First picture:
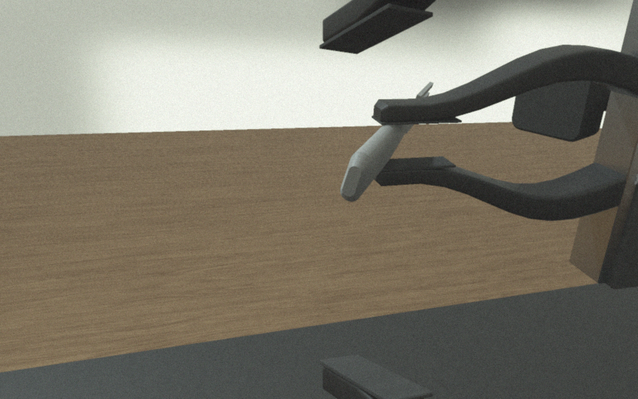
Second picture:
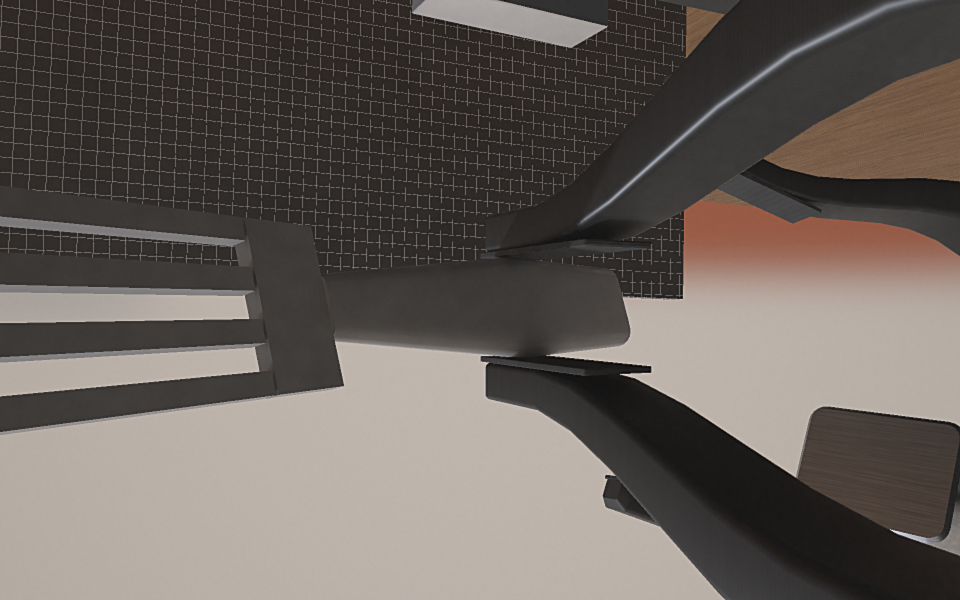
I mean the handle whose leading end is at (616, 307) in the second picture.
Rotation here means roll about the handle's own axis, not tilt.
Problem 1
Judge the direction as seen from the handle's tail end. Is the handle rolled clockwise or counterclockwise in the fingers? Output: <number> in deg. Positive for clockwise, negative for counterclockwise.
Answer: -15.1

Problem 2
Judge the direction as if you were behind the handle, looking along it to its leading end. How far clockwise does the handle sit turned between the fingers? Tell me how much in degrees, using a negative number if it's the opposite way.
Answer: -15.1

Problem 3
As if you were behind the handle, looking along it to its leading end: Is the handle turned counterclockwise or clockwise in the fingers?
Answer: counterclockwise
